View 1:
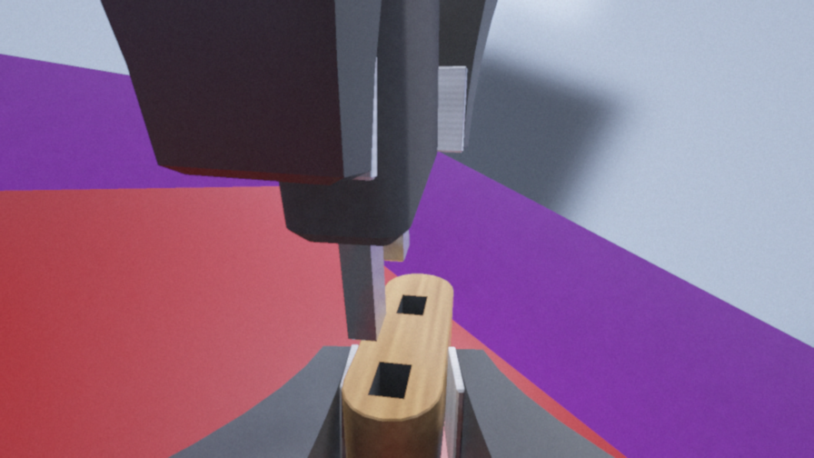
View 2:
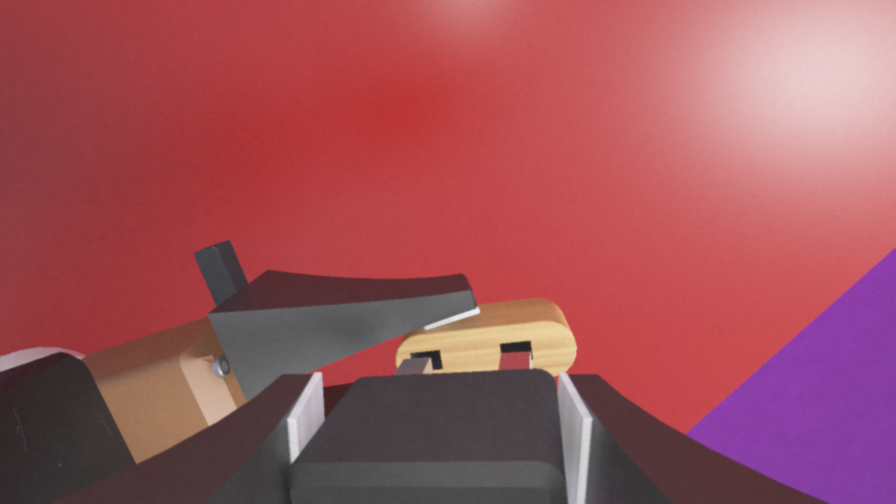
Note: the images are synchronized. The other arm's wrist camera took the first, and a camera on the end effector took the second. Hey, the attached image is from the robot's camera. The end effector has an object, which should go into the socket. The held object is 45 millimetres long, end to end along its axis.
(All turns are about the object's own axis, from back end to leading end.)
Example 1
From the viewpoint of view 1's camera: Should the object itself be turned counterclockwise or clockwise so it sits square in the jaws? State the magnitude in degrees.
8.9 degrees clockwise
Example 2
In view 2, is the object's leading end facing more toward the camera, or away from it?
away
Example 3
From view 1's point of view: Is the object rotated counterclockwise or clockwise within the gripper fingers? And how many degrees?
8.9 degrees counterclockwise
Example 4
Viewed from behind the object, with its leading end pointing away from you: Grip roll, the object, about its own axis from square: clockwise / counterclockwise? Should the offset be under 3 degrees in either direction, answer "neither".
counterclockwise
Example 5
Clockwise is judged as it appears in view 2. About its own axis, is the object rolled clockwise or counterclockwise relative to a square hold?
counterclockwise
